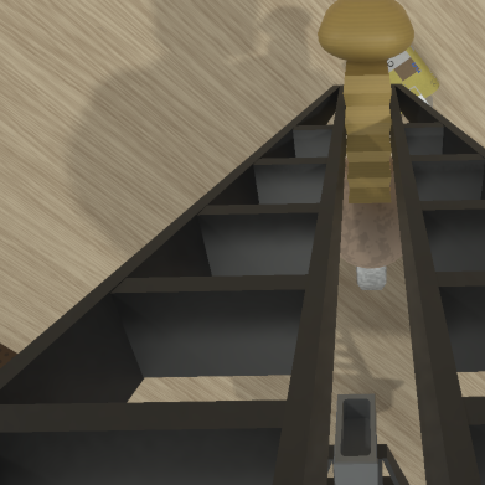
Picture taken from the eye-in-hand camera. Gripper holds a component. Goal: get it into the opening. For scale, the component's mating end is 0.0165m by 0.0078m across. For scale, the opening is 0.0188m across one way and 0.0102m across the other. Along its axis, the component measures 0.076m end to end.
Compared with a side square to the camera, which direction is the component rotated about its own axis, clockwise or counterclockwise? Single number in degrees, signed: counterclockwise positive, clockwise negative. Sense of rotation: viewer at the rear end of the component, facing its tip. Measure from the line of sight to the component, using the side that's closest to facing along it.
0

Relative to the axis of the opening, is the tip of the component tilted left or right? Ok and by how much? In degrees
0 deg

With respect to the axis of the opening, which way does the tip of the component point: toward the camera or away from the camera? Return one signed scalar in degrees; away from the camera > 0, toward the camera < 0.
+1

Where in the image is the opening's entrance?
(356, 425)

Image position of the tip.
(371, 273)

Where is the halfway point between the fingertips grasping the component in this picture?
(367, 93)

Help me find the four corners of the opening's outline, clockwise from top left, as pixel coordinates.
(342, 399), (370, 398), (370, 455), (340, 456)

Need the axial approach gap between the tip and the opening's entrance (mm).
70

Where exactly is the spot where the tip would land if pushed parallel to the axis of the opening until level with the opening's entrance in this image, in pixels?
(375, 426)
